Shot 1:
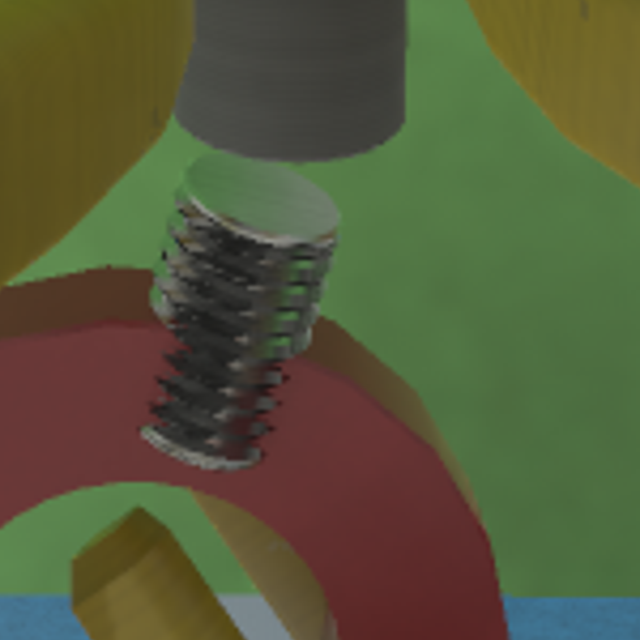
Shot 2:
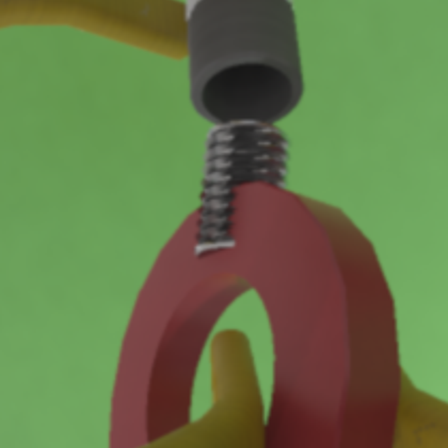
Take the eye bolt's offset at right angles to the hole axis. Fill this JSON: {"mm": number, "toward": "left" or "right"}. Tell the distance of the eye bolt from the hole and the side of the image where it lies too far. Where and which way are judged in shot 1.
{"mm": 1.4, "toward": "left"}
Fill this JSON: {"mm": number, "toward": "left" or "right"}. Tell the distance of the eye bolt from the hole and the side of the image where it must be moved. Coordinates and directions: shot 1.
{"mm": 1.4, "toward": "right"}
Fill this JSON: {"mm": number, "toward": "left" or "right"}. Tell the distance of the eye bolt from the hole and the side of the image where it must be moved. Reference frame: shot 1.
{"mm": 1.4, "toward": "right"}
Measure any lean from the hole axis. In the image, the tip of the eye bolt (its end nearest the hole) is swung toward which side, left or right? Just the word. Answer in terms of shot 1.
right
